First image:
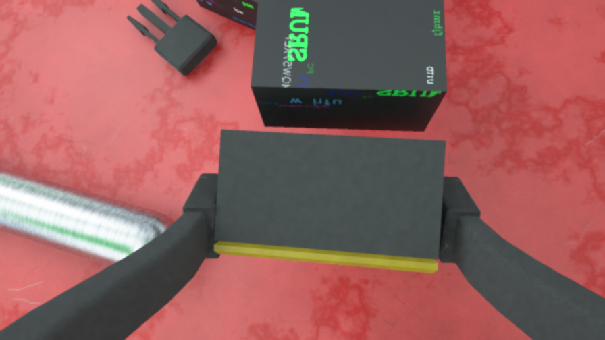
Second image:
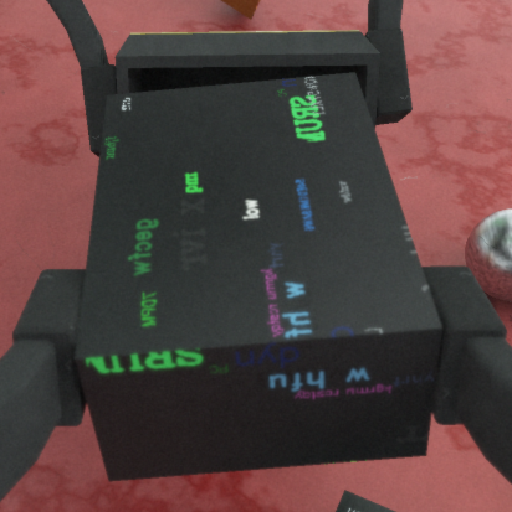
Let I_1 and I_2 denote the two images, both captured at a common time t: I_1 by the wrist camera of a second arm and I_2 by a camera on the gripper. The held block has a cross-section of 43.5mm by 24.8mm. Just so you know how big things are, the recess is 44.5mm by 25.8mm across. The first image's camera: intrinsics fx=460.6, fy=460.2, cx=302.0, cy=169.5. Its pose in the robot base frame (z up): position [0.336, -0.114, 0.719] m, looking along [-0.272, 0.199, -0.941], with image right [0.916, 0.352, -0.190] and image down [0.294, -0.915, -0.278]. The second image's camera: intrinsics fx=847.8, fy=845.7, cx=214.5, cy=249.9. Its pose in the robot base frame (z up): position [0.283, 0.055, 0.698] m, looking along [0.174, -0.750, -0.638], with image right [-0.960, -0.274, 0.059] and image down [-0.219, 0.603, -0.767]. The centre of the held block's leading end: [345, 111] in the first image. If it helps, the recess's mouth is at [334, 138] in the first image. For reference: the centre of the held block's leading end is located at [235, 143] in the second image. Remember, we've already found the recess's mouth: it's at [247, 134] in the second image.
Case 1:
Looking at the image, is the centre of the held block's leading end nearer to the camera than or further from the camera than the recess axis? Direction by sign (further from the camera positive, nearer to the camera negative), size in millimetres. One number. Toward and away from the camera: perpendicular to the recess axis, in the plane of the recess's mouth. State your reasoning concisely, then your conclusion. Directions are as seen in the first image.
The first image: leading end at [345, 111], recess at [334, 138]
The second image: leading end at [235, 143], recess at [247, 134]
Let g be the gap along the axis, d the offset away from the first image's camera, and s the offset to the right in the first image
s ≈ 2.3 mm
In the first image it looks 6.9 mm out along the axis: 1.0 g - 0.06 d = 6.9
In the second image it looks 1.5 mm out along the axis: 0.27 g + 0.96 d - 0.02 s = 1.5
Solving: g = 6.9 mm, d = -0.3 mm
=> -0.3

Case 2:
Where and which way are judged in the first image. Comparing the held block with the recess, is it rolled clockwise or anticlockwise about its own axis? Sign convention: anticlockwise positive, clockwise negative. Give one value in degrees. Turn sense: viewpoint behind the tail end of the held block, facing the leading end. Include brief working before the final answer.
Across its leading end, its midline runs from [258, 108] to [434, 113]
Matched to the recess, that would run from [259, 111] to [435, 111]
So it's rolled about 4° anticlockwise
=> 4

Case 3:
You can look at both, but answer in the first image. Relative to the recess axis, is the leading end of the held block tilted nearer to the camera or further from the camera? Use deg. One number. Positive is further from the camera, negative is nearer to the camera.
-17

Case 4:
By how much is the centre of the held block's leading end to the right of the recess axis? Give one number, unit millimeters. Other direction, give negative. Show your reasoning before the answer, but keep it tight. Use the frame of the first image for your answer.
Leading end at [345, 111], recess at [334, 138]
Gap along the axis ≈ 6.9 mm
Pushed straight in, it lands at [343, 139]
Its miss has a component of 9.2 px to the right
Scale that way ≈ 4.04 px/mm
Offset = 9.2 / 4.04 = 2.3 mm
=> 2.3

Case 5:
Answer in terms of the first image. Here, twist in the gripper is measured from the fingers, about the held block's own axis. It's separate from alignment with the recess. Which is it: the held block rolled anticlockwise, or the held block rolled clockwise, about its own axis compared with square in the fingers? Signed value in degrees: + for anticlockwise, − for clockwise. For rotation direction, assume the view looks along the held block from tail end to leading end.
4
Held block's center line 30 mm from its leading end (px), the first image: [348, 6]
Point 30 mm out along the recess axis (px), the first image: [341, 17]
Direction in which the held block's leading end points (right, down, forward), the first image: [-0.05, 0.96, -0.27]
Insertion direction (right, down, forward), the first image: [-0.06, 1.00, 0.02]
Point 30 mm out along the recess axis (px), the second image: [251, 184]
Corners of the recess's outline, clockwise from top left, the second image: [127, 68], [367, 65], [360, 196], [134, 198]
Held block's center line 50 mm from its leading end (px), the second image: [255, 338]
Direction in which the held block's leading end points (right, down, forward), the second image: [-0.04, -0.64, 0.77]
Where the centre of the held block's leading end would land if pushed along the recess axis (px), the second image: [235, 133]
